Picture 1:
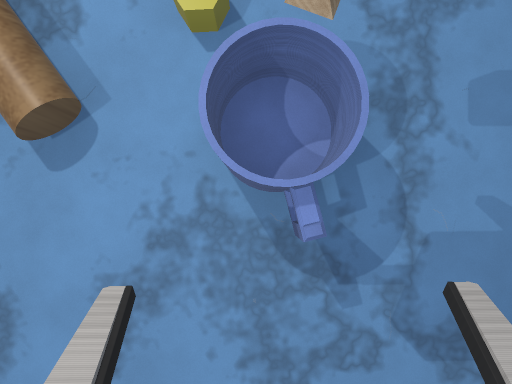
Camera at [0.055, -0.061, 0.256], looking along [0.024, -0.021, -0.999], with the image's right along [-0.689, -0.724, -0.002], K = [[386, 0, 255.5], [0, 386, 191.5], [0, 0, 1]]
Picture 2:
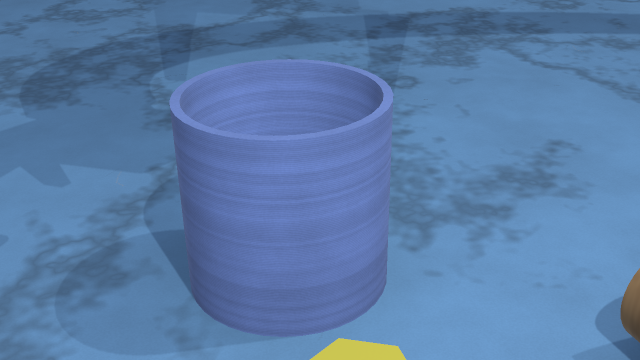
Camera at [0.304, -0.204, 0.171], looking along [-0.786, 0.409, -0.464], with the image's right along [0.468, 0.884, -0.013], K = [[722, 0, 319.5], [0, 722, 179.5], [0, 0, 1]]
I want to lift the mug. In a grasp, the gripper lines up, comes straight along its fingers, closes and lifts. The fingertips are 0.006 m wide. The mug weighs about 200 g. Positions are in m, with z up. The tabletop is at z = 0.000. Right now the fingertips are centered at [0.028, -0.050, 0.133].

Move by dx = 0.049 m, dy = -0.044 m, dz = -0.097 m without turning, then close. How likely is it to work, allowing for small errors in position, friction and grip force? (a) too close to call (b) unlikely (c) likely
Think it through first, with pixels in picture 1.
Open fingertips: [185, 137] and [356, 135]
Their height above the table: 0.036 m
Way in: clear.
The fingers overlap it by 0.051 m from their tips.
Width at the pads: 0.076 m
Once gripped, the pads press on it about 10° from head-on.
Weight: about 200 g
Center of mass: [280, 131]
The pads can hold that.
Answer: c

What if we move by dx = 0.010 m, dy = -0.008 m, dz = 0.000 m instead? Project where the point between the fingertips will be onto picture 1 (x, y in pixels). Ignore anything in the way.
[286, 248]

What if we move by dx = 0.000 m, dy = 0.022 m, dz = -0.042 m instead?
[243, 302]

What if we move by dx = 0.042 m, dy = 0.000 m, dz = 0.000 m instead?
[198, 192]

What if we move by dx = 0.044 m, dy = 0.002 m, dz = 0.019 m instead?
[176, 189]

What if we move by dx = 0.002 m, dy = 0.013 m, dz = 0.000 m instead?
[255, 311]

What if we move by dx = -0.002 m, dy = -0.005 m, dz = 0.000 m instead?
[306, 282]

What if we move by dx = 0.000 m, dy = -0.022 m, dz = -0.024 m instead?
[326, 234]
